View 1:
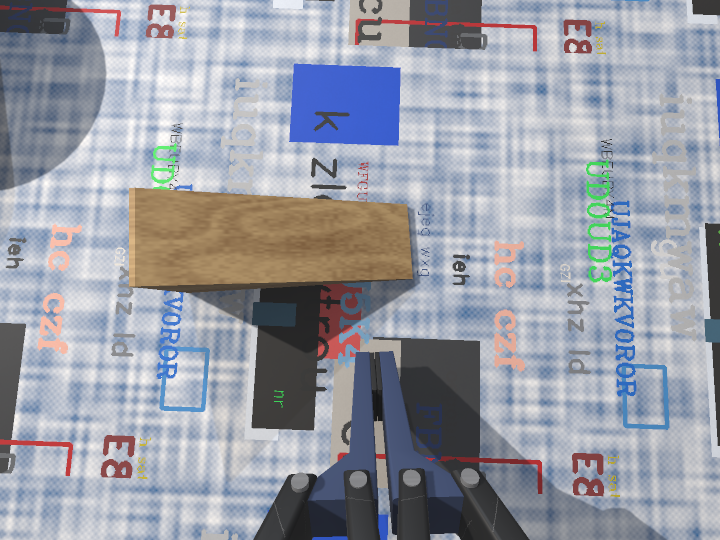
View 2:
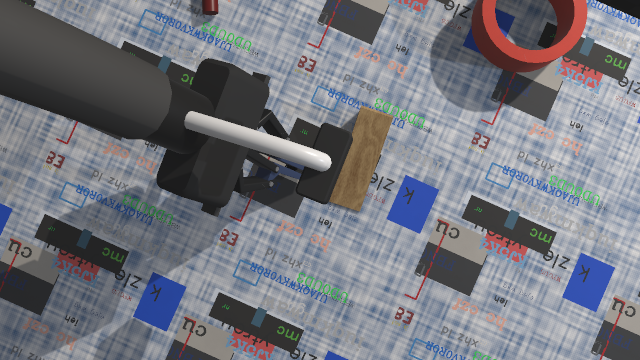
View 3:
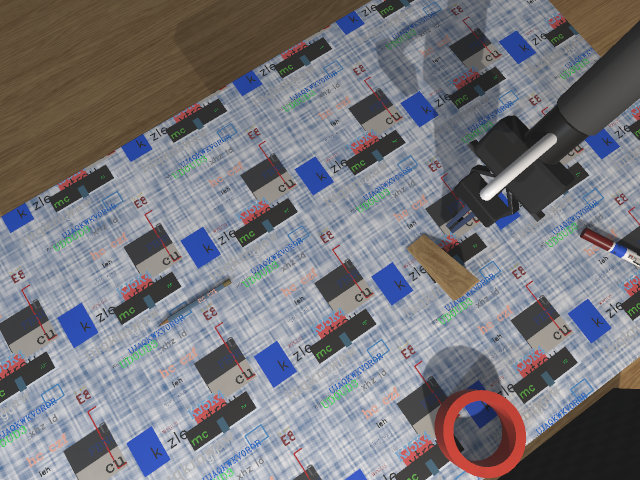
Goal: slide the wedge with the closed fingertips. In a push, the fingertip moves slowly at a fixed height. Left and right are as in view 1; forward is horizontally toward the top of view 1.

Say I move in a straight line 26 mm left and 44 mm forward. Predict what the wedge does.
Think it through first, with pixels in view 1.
The push goes from (374, 367) to (310, 258).
In view 1, it goes mostly up.
The center of mass is at (257, 245). Projected to the push's height, it's at (261, 247).
The push's line passes right of the center of mass.
Pushing up, right of the center of mass, turns it counterclockwise.
Answer: It slides, and turns counterclockwise by about 20° (seen from above).

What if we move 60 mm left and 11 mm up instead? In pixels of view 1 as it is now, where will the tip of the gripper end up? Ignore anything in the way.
(213, 371)

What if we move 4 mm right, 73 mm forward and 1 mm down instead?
(382, 190)

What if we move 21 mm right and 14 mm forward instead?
(425, 332)

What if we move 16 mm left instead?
(333, 367)

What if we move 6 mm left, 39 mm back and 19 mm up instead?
(360, 494)

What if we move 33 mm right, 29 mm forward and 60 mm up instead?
(512, 284)
